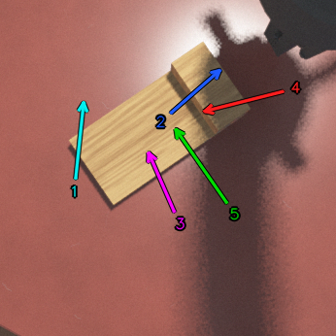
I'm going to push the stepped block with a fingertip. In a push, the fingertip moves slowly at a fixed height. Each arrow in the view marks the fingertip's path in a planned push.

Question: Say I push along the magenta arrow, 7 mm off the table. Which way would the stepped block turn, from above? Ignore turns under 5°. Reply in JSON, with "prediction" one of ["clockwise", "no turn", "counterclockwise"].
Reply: {"prediction": "clockwise"}
